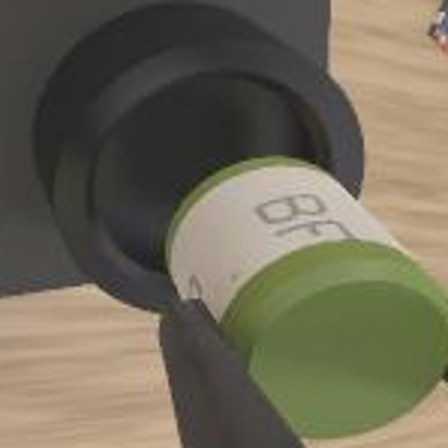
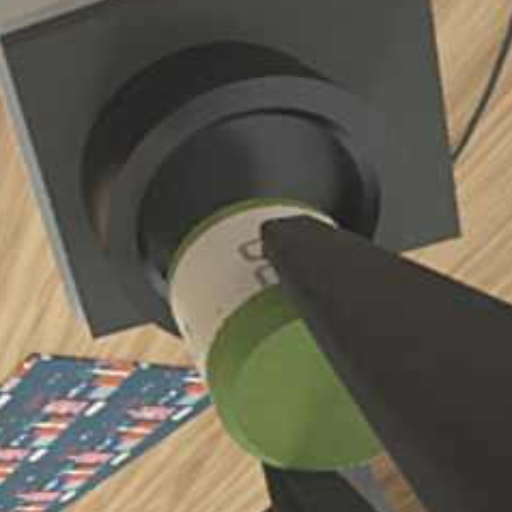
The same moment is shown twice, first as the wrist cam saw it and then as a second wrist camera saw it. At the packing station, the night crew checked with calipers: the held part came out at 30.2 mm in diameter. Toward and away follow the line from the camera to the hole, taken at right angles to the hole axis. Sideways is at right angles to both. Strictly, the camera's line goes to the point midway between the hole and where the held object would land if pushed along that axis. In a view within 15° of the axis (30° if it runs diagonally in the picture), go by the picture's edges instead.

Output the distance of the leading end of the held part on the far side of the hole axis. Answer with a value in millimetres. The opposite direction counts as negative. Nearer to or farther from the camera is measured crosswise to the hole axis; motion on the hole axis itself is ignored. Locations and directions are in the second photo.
2
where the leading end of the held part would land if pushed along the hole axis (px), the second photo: (234, 248)
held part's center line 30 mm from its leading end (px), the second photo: (317, 369)
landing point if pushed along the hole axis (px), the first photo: (232, 206)
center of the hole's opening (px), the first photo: (207, 187)
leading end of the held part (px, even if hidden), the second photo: (255, 274)
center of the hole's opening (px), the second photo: (256, 221)
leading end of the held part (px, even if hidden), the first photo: (253, 233)
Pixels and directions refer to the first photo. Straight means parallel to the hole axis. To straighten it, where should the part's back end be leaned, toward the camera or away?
It should be leaned toward the camera.
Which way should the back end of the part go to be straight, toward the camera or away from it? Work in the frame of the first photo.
Toward the camera, by 2°.
